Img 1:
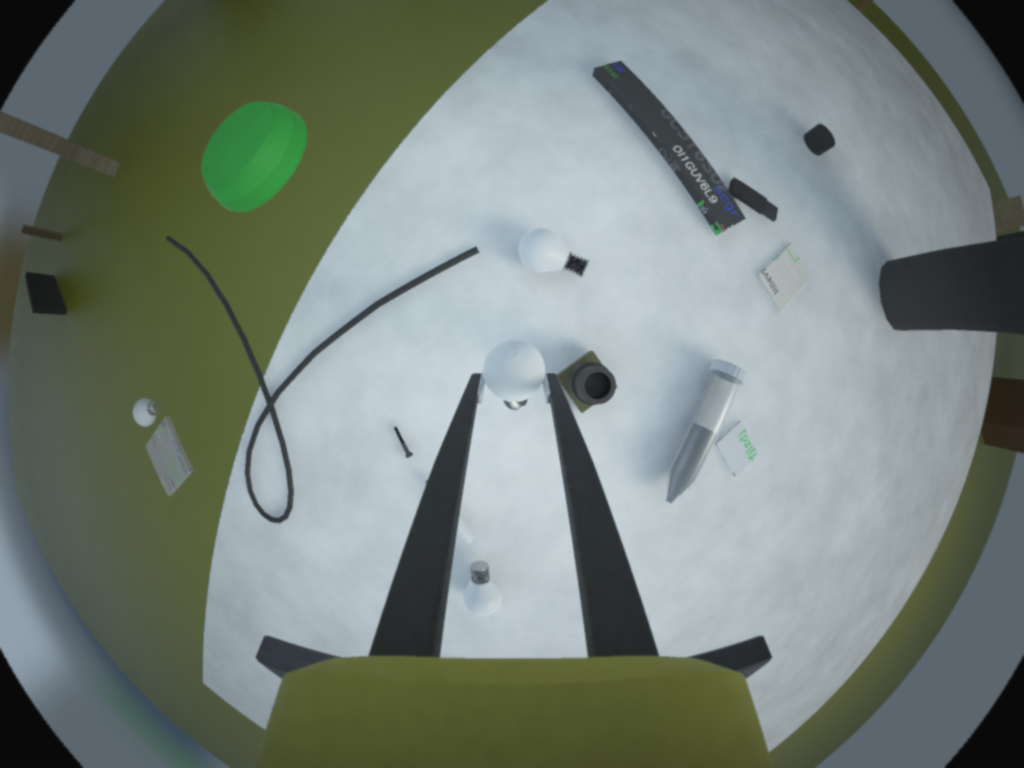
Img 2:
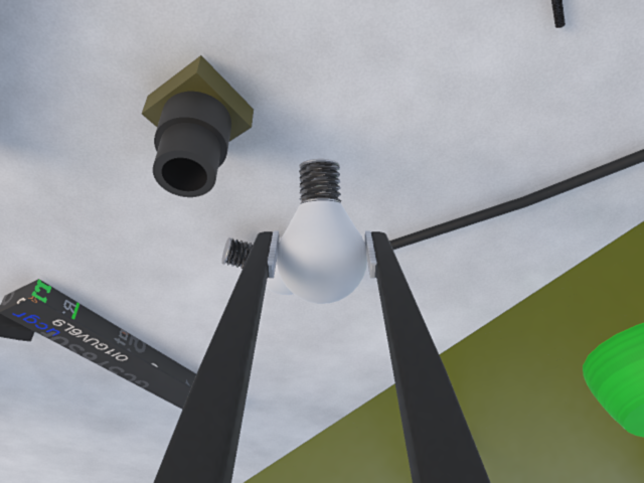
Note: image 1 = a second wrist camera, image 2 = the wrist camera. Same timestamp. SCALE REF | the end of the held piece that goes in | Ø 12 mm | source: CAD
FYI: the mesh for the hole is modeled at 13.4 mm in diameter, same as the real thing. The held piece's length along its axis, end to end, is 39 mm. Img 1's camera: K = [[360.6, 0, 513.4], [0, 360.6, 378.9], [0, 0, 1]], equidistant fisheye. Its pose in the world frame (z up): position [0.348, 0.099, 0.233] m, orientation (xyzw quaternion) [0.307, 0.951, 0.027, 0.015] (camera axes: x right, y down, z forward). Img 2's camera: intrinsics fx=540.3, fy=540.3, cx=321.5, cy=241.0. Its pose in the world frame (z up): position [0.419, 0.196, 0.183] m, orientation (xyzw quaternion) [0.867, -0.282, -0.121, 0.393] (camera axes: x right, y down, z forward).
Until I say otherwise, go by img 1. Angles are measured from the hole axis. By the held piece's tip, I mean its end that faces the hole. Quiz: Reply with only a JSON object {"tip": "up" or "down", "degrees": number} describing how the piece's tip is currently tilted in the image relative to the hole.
{"tip": "down", "degrees": 32}
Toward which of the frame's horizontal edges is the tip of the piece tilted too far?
Toward the bottom edge
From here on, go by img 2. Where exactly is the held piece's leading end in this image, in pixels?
[319, 164]
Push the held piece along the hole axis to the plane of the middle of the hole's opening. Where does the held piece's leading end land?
[319, 157]
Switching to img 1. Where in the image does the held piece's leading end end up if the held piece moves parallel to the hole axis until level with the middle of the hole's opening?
[515, 398]
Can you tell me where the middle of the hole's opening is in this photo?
[598, 385]
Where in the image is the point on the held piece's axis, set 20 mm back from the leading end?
[514, 378]
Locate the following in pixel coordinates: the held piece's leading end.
[515, 399]
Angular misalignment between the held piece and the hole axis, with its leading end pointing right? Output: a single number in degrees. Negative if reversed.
1
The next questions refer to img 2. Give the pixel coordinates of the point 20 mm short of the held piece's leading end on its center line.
[321, 233]
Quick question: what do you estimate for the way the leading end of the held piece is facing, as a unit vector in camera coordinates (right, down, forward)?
[-0.03, -0.99, 0.16]
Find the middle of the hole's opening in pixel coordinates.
[184, 175]
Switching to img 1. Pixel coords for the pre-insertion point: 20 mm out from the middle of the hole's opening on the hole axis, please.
[608, 389]
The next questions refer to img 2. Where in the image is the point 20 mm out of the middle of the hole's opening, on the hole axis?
[173, 224]
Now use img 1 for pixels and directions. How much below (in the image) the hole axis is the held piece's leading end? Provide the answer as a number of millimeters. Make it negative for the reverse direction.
6.2
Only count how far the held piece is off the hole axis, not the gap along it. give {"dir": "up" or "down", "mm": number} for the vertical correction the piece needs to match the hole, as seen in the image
{"dir": "up", "mm": 6.2}
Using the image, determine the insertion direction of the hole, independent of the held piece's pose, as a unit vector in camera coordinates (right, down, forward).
[0.01, -0.06, 1.00]
